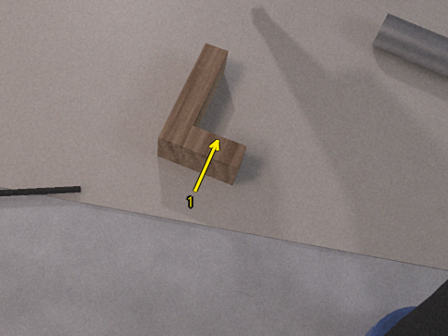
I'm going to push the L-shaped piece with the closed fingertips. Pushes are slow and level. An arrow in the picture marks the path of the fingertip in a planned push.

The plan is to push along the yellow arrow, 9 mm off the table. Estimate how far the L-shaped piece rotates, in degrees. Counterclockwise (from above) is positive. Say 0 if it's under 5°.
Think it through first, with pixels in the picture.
The push goes from (195, 190) to (217, 141).
In the picture, it goes mostly up.
The center of mass is at (199, 118). Projected to the push's height, it's at (198, 122).
The push's line passes right of the center of mass.
Pushing up, right of the center of mass, turns it counterclockwise.
Answer: 25
